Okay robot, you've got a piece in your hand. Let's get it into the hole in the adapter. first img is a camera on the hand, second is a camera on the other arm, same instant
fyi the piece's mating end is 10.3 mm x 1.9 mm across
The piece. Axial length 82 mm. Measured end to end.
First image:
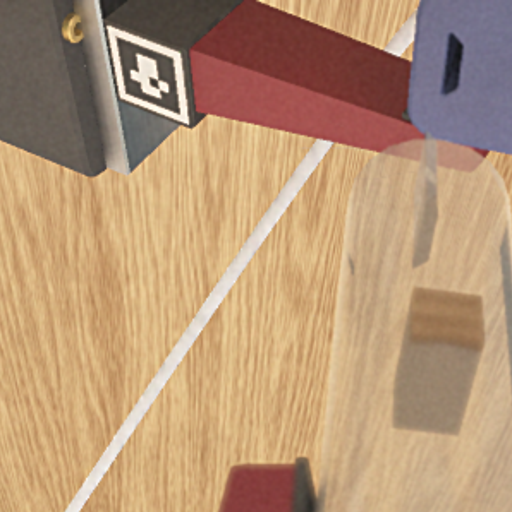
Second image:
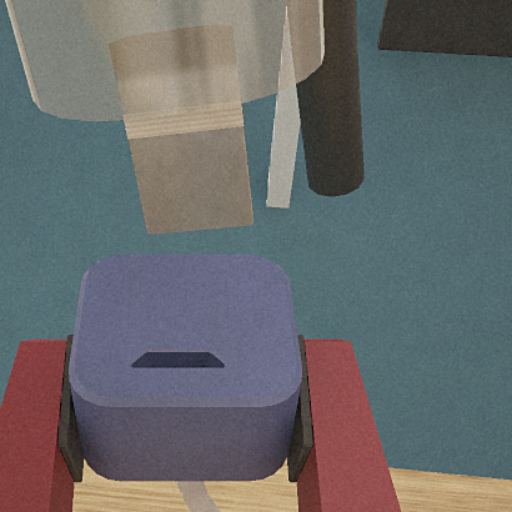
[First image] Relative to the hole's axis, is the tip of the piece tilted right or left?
Left

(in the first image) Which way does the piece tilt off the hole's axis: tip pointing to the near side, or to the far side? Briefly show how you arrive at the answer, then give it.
If it were straight, the piece would be seen about 40° from end-on
It's seen about 31° from end-on
Its tail end leans 40 - 31 = 9° to the near side, so its tip points to the far side
So: Far side

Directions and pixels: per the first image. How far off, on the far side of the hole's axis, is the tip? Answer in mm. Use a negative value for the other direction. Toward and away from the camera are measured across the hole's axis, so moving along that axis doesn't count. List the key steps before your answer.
The first image: tip at (426,162), hole at (452,67)
The second image: tip at (200,225), hole at (178,358)
Let g be the gap along the axis, d the offset away from the first image's camera, and s the offset to the right in the first image
s ≈ 0.3 mm
In the first image it looks 13.2 mm out along the axis: 0.57 g + 0.82 d = 13.2
In the second image it looks 12.8 mm out along the axis: 0.64 g - 0.12 d + 0.76 s = 12.8
Solving: g = 20.0 mm, d = 2.2 mm
So: +2.2

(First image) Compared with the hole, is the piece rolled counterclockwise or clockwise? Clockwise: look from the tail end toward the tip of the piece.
Clockwise
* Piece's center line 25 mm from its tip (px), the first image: (425,269)
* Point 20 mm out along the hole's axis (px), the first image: (427,149)
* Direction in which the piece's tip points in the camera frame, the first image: [0.00, -0.71, 0.70]
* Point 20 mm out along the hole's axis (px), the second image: (176,224)
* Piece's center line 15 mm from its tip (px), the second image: (176,72)
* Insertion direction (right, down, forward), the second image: [0.00, 0.70, 0.72]
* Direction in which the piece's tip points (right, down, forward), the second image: [0.15, 0.80, 0.58]
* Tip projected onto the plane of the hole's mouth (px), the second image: (198,358)
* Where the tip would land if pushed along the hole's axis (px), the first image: (450,80)
